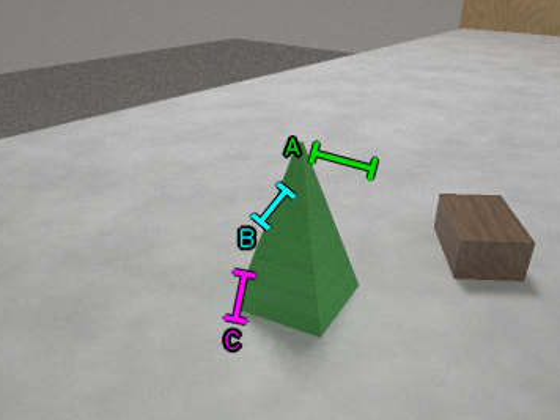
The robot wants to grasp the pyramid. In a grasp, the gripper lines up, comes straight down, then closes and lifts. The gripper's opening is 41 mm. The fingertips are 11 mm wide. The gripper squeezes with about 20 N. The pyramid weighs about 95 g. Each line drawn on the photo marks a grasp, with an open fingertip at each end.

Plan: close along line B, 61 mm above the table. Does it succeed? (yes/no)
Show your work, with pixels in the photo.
Open fingertips: (260, 221) and (286, 190)
Way in: clear.
The fingers overlap it by 16 mm from their tips.
Width at the pads: 21 mm
Once gripped, the pads press on it about 20° from head-on.
Weight: about 95 g
Center of mass: (298, 260), 9 mm horizontally from the middle of where it's gripped
The pads can hold that.
Answer: yes
